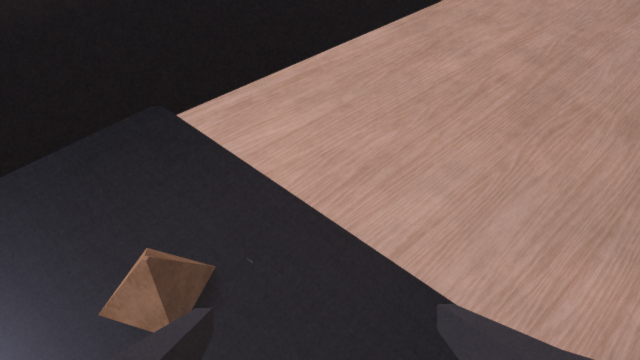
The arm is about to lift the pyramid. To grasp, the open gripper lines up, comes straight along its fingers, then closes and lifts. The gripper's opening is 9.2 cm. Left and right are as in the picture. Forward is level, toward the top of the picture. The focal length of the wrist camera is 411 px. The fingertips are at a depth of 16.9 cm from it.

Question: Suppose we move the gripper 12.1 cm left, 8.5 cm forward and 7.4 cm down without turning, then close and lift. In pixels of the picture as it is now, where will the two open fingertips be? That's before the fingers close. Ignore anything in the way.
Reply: (72, 251) and (210, 249)

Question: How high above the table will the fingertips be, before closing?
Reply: 1.8 cm

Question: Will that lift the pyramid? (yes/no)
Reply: no
